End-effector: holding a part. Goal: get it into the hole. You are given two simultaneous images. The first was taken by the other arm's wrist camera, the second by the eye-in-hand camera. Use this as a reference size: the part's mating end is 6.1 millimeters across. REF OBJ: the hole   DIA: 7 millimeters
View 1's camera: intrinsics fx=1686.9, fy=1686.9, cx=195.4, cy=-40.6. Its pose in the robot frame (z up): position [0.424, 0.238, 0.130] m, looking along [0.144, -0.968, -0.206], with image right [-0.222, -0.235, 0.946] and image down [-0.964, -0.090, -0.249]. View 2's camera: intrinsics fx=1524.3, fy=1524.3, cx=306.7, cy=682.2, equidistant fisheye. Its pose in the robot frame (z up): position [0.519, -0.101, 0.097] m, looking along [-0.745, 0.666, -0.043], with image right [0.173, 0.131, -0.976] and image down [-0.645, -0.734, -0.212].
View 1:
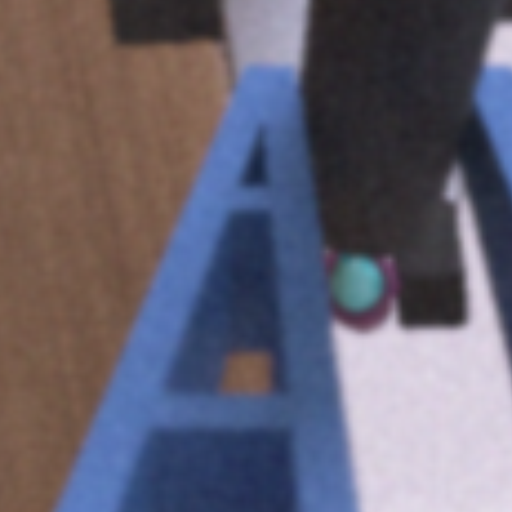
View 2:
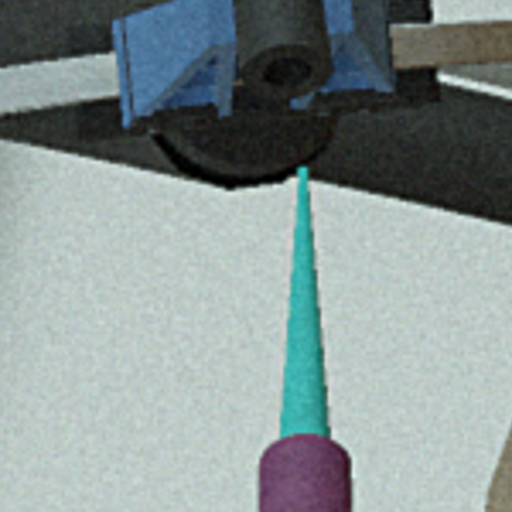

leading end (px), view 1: [347, 258]
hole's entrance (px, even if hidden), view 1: [366, 187]
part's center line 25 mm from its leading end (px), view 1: [352, 272]
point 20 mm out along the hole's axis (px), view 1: [348, 278]
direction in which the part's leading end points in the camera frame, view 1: [-0.11, -0.23, -0.97]
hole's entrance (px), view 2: [287, 72]
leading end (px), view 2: [303, 170]
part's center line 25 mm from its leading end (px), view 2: [304, 289]
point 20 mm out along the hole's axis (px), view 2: [304, 186]
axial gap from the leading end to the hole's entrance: 18 mm
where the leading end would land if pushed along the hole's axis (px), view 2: [288, 67]
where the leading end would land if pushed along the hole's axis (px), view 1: [364, 173]
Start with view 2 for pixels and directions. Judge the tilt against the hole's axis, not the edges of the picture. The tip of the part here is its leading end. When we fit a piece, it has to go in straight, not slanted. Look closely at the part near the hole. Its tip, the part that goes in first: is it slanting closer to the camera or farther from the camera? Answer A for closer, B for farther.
B
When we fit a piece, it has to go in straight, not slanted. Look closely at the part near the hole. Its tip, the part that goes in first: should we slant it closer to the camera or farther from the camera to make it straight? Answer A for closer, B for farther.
A
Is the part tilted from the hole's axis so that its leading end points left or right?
right
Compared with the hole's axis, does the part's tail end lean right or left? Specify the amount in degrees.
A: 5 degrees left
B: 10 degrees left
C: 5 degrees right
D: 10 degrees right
A
